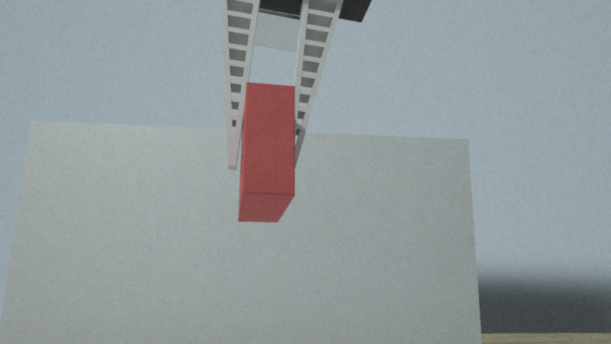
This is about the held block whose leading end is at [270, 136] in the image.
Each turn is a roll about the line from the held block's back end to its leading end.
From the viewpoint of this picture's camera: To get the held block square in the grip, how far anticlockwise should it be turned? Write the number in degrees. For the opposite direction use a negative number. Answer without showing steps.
-5
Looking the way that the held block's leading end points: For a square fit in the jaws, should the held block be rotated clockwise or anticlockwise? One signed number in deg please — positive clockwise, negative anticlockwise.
-5
